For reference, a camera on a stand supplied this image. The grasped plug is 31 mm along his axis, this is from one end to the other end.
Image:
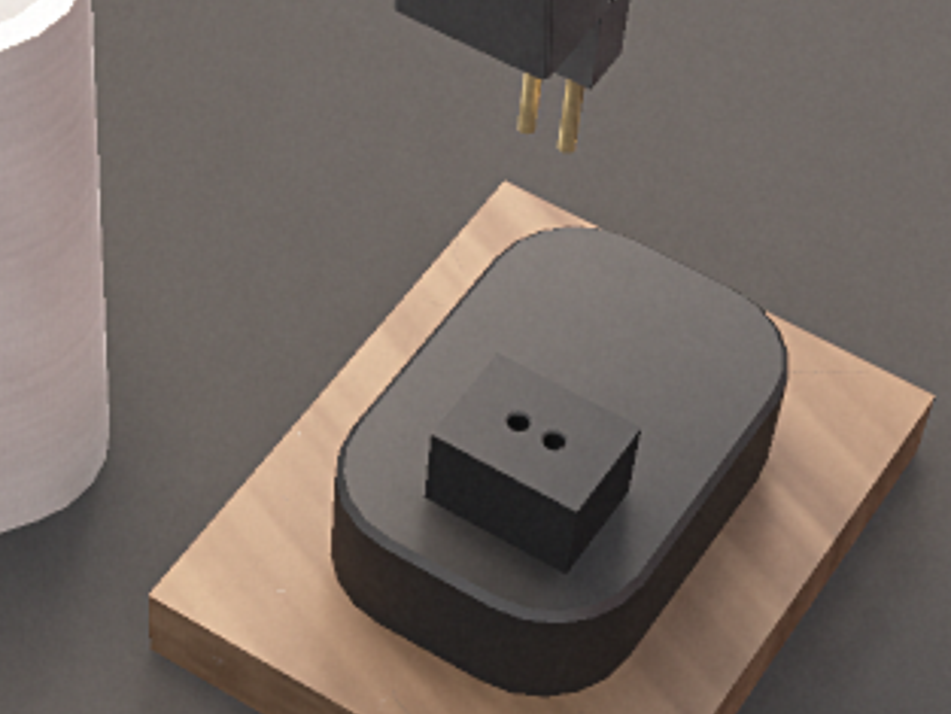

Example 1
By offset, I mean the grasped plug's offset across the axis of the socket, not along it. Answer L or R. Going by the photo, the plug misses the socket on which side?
L
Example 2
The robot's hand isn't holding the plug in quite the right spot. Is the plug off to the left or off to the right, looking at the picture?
It's off to the left.
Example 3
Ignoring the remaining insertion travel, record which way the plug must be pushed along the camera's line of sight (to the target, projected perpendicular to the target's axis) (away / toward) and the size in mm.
Toward, 1 mm
